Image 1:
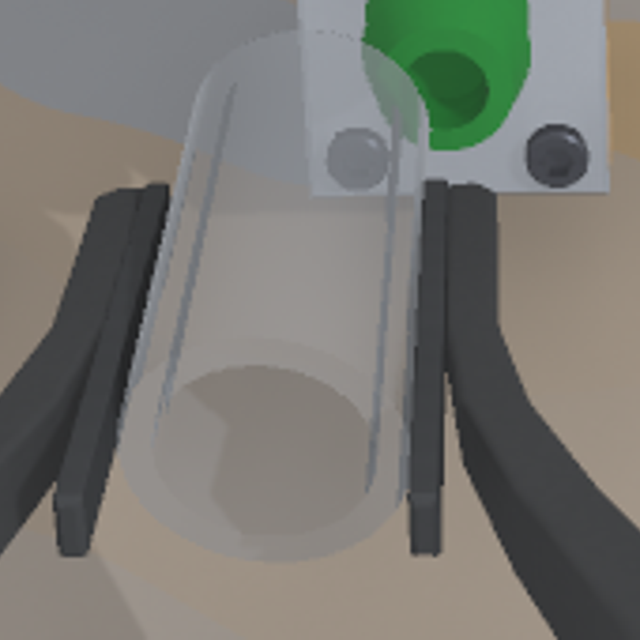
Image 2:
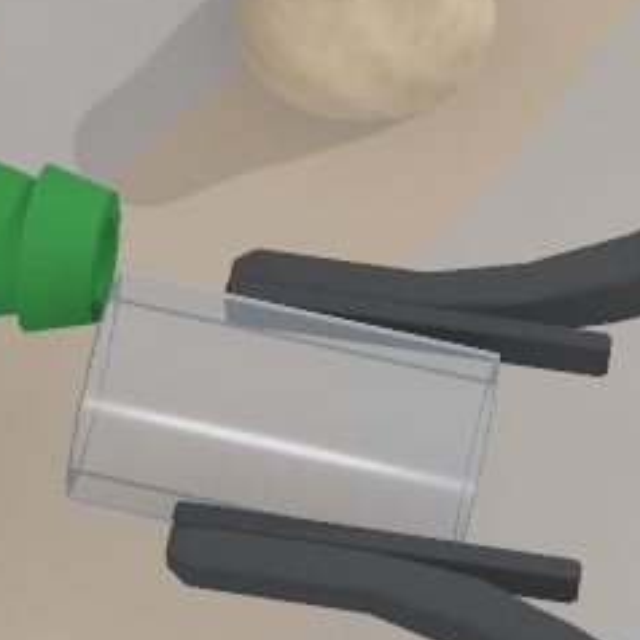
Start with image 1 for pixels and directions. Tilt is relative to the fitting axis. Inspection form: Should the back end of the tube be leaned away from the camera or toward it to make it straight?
The back end should be leaned 7° toward the camera.
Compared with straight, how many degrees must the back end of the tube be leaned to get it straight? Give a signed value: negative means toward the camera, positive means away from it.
-7°
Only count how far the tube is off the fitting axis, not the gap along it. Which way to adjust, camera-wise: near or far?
Near.
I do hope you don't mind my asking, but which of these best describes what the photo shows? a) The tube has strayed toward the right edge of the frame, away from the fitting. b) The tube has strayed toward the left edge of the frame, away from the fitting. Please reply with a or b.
b
